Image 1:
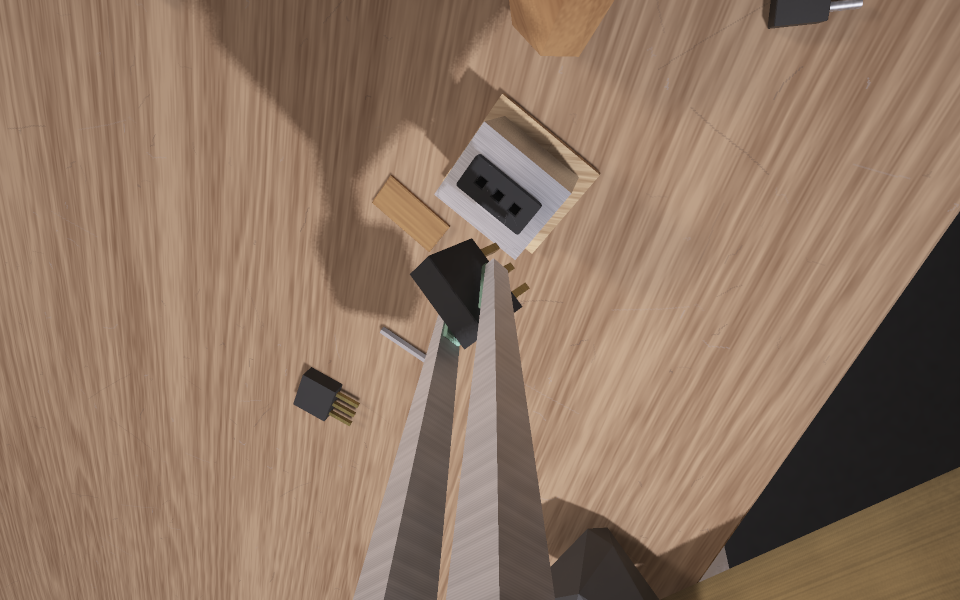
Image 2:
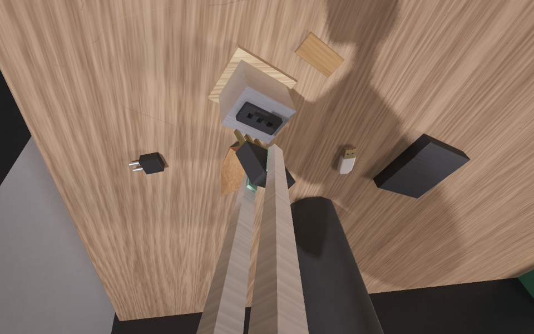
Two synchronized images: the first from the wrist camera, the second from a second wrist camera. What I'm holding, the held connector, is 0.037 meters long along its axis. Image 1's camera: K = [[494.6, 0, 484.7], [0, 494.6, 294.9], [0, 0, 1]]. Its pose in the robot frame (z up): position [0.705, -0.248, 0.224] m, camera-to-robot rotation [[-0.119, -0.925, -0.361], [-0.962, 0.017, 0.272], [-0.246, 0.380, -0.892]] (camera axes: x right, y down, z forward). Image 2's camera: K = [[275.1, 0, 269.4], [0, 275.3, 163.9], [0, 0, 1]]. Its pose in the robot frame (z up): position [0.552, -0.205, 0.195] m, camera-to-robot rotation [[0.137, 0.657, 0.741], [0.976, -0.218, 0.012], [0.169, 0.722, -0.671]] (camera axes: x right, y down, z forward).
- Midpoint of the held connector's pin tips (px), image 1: (510, 267)
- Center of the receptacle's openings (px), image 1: (497, 195)
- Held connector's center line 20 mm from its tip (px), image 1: (478, 285)
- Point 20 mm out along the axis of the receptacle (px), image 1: (484, 207)
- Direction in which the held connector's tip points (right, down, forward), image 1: [0.50, -0.30, 0.81]
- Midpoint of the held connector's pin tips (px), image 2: (246, 135)
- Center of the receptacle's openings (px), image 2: (259, 120)
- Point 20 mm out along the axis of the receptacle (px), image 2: (264, 140)
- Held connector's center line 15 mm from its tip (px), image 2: (257, 153)
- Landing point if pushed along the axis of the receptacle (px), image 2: (240, 103)
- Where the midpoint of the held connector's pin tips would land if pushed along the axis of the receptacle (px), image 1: (527, 239)

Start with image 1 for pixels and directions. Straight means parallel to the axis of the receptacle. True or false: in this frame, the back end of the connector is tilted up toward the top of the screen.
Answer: True

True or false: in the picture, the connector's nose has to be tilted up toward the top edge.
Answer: True

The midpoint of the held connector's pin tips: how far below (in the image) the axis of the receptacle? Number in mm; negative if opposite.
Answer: 16.0

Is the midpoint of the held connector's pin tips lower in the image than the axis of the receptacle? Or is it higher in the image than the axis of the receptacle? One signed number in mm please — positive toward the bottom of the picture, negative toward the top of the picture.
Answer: 16.0

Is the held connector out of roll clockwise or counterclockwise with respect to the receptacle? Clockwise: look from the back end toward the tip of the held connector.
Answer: Clockwise

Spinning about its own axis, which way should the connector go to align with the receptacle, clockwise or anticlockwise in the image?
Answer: It should go anticlockwise.

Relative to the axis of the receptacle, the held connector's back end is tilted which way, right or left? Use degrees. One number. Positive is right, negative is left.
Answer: -15

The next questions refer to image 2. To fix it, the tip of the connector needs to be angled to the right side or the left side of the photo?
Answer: It needs to be angled to the right side.

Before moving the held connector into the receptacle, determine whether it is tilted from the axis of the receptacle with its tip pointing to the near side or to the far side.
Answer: Near side

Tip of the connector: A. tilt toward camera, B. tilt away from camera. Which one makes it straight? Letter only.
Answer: B
